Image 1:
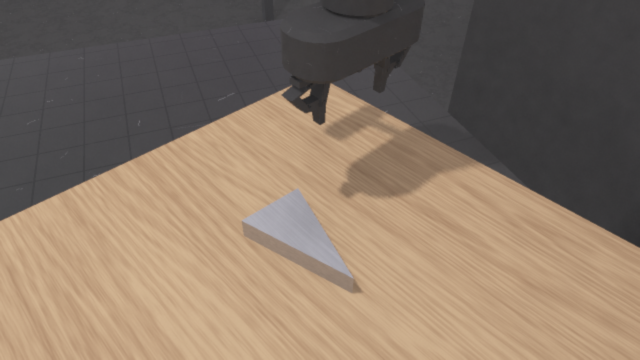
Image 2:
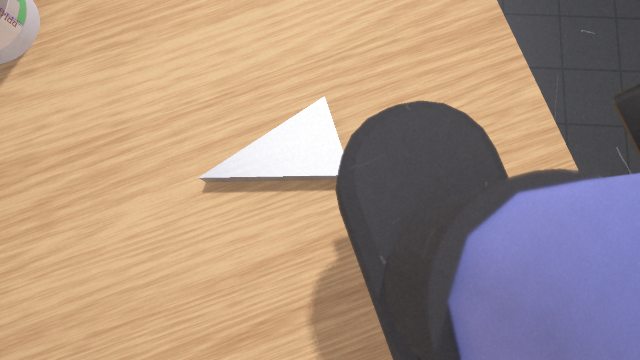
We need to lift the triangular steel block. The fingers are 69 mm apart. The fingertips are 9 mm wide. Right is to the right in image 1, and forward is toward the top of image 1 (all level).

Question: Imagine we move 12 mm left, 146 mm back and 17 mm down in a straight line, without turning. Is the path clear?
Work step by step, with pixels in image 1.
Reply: Path of the gripper's tip: (350, 105) to (341, 245)
Height above the table: 75 mm to 58 mm
Nothing is in the way.
Answer: Yes.
